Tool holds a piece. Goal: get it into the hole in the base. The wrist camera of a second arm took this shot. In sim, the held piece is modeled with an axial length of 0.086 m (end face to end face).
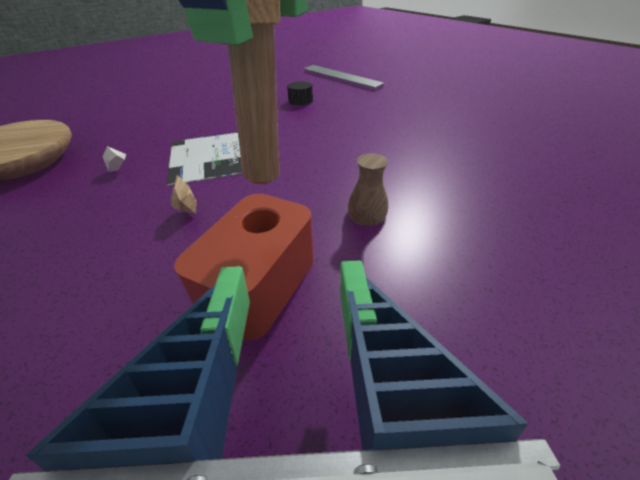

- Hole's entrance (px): (260, 219)
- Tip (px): (261, 177)
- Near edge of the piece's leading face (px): (263, 184)
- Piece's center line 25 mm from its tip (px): (257, 122)
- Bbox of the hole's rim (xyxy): [241, 208, 278, 232]
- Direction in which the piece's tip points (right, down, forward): [-0.04, 0.79, 0.61]
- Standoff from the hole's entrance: 27.6 mm
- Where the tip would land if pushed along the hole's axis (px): (269, 223)
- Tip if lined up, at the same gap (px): (250, 174)
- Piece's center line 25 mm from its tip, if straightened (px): (252, 124)
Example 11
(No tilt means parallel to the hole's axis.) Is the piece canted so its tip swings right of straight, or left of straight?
Left
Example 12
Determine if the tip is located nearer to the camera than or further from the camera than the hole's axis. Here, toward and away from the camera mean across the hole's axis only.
Nearer
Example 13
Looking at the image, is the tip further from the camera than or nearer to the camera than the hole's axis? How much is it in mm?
4.3 mm nearer
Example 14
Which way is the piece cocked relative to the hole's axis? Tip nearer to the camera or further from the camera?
Nearer
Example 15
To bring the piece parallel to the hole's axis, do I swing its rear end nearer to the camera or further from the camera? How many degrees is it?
4.2° nearer
